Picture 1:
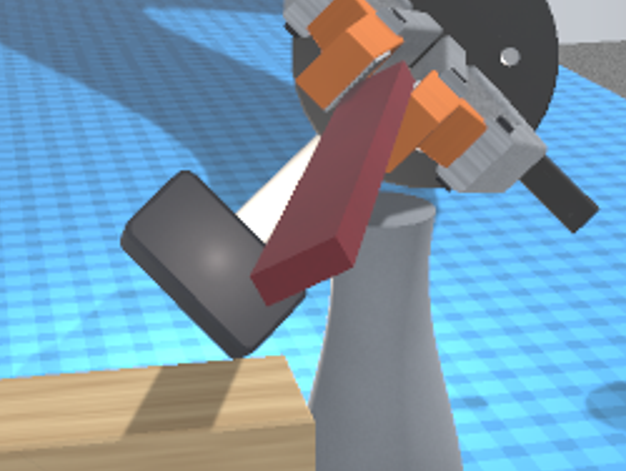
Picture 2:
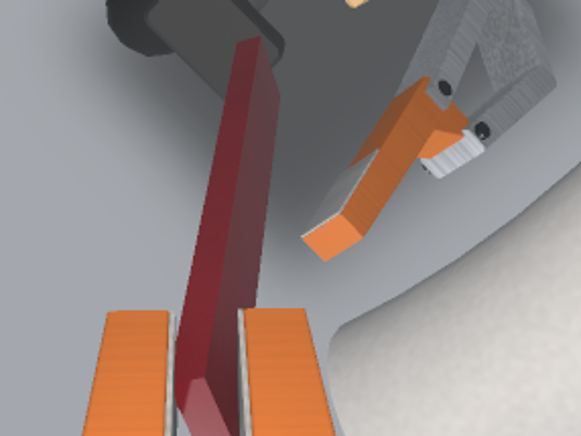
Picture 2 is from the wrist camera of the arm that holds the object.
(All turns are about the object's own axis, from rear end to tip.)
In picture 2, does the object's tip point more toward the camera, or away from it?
Away
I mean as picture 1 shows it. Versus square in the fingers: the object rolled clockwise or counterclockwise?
Clockwise
